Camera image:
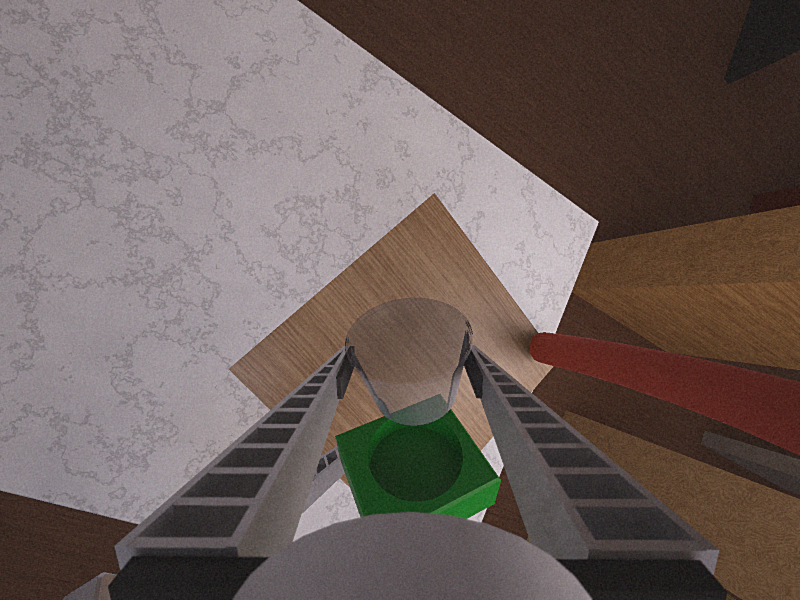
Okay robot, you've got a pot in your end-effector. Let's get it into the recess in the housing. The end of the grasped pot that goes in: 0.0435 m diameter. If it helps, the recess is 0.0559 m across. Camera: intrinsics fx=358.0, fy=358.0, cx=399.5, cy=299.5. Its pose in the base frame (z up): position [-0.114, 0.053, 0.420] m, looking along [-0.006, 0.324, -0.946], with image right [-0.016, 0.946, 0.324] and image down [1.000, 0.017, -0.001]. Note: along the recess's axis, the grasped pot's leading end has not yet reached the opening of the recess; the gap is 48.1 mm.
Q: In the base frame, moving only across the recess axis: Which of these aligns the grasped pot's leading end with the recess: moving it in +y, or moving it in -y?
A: -y

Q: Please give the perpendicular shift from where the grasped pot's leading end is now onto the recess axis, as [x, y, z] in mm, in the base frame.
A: [3.9, -1.8, 5.0]

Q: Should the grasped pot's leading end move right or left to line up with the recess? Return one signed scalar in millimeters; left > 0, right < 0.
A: -0.1

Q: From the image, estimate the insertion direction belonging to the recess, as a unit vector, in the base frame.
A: [0.80, 0.23, -0.55]

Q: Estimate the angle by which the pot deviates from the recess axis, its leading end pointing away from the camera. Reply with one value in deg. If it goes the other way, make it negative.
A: -0.2

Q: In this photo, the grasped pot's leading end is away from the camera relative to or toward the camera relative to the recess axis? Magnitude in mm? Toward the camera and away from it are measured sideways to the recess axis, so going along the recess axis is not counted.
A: 6.6 mm away

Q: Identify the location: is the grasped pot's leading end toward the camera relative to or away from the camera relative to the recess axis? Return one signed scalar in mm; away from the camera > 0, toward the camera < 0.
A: 6.6

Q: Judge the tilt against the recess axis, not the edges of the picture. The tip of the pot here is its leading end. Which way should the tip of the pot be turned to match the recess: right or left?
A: Left
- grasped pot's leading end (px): (415, 389)
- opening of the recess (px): (415, 452)
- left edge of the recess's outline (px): (368, 451)
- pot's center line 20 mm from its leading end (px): (411, 362)
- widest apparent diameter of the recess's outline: 95 px
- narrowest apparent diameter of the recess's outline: 88 px
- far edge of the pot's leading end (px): (415, 359)
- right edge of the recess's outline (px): (462, 453)
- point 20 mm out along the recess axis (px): (415, 432)
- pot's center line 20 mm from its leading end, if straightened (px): (415, 362)
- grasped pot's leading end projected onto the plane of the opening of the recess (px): (414, 442)
